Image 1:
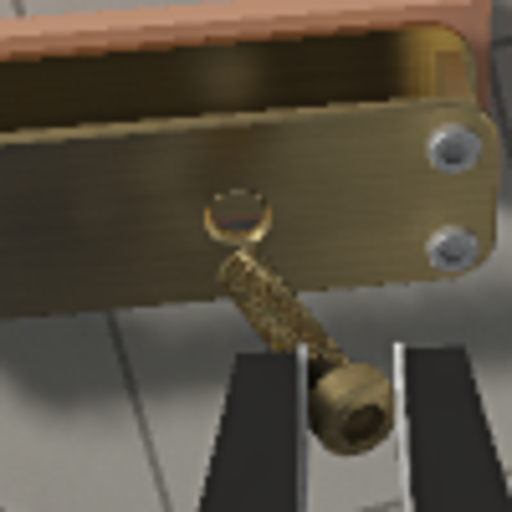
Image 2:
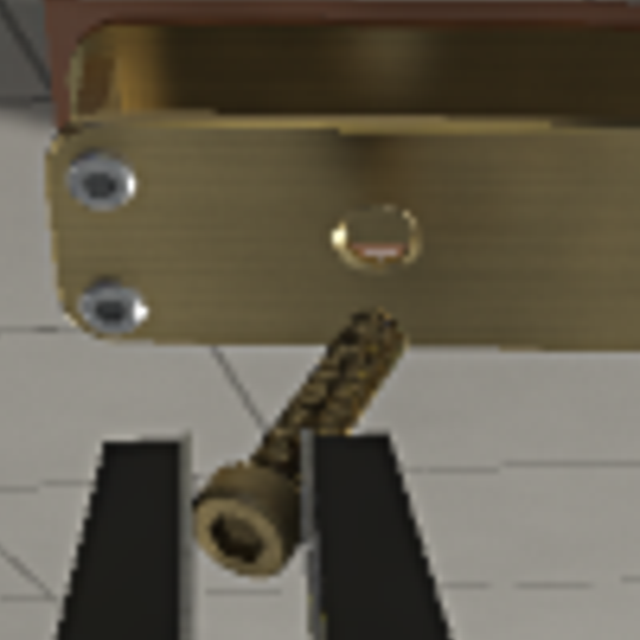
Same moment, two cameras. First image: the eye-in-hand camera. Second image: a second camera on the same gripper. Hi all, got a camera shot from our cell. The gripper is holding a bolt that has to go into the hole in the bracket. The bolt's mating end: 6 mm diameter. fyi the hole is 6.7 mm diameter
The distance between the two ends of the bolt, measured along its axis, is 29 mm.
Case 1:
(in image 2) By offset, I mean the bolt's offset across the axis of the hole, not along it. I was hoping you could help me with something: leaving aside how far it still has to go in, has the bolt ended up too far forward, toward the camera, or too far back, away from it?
back
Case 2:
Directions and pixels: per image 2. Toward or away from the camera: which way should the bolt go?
Toward the camera
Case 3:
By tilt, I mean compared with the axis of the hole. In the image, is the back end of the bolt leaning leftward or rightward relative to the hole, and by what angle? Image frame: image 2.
Leftward, 21°
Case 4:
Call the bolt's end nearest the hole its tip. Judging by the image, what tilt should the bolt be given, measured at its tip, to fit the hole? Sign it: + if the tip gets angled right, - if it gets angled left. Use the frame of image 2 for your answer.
-21°
